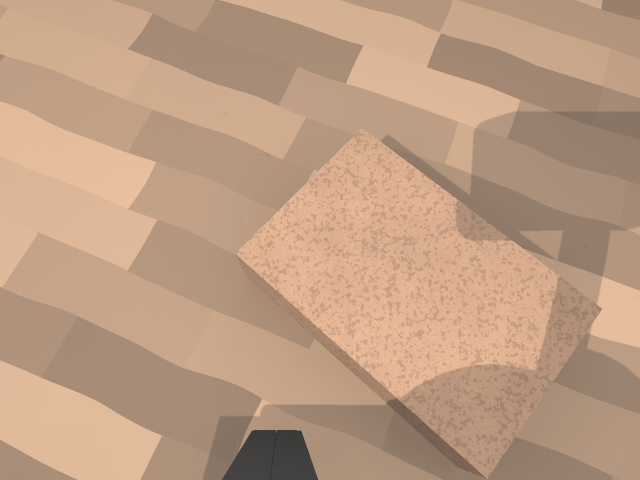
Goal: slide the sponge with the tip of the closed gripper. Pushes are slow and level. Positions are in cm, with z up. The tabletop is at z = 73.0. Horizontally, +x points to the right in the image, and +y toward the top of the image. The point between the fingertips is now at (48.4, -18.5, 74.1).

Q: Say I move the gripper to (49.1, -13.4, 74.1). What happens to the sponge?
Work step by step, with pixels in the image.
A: The push goes from (277, 438) to (301, 278).
In the image, it goes mostly up.
The center of mass is at (408, 291).
The push's line passes left of the center of mass.
Pushing up, left of the center of mass, turns it clockwise.
Answer: It slides, and turns clockwise by about 15° (seen from above).
